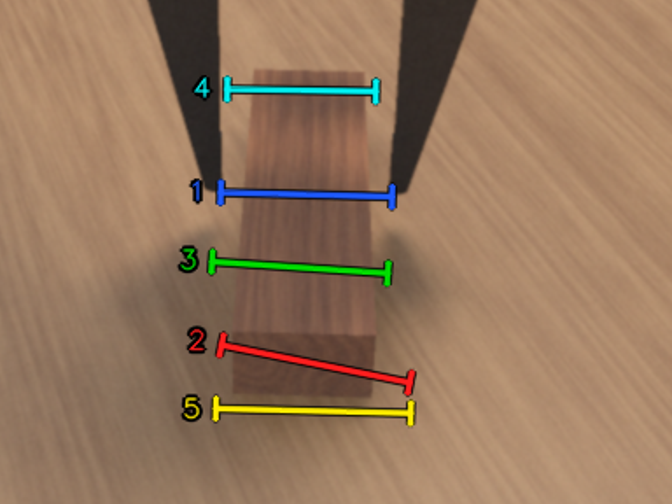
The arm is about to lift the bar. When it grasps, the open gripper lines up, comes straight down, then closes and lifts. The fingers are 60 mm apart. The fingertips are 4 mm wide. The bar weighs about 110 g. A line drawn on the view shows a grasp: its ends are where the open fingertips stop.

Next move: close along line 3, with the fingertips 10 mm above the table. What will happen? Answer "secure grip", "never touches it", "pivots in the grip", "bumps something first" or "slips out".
secure grip
